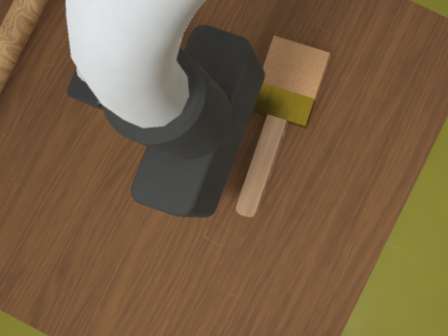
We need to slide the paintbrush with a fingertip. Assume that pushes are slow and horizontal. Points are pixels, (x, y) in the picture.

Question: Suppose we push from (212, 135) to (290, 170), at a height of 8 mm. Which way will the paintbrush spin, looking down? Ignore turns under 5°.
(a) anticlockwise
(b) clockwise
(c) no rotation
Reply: a
